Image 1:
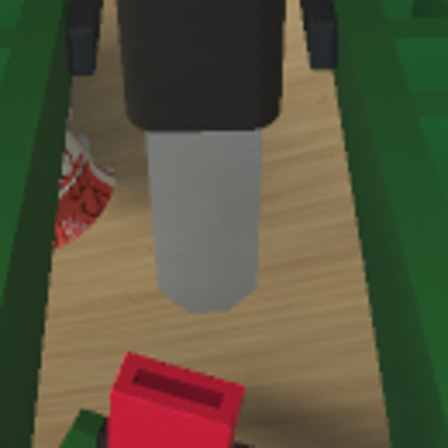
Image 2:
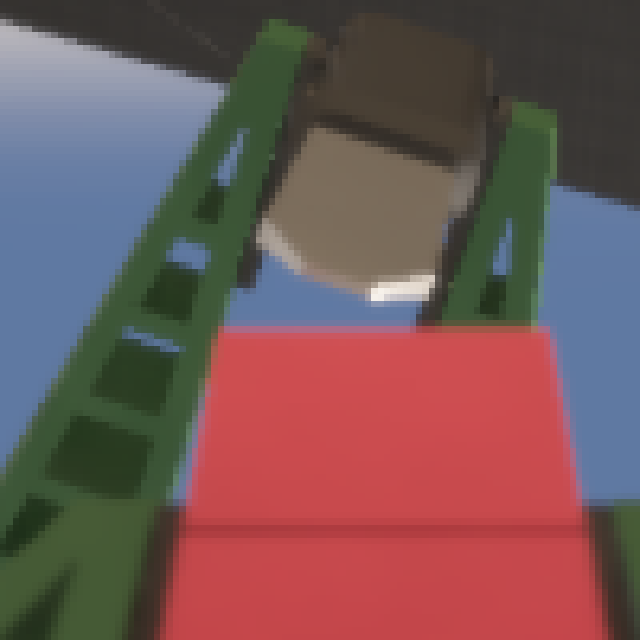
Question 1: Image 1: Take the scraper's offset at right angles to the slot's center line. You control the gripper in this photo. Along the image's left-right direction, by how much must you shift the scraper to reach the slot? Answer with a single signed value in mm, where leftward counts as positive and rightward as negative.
+3 mm
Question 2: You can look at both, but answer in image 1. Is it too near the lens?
Yes
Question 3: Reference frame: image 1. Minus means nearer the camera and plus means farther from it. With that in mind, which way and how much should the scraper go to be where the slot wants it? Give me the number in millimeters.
+3 mm
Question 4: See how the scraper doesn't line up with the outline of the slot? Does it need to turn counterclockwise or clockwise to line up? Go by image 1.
clockwise
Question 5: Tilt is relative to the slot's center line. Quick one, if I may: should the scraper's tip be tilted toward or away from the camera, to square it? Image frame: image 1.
Toward
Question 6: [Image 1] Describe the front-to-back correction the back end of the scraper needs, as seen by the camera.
Leaning away from the camera
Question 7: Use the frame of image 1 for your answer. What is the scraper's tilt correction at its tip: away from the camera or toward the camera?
The tip needs 4° toward the camera.
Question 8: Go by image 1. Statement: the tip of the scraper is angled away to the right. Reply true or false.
true
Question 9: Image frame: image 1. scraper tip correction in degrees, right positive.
-4
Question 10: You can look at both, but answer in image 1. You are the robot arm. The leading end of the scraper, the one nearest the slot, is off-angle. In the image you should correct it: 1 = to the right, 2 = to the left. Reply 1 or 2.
2
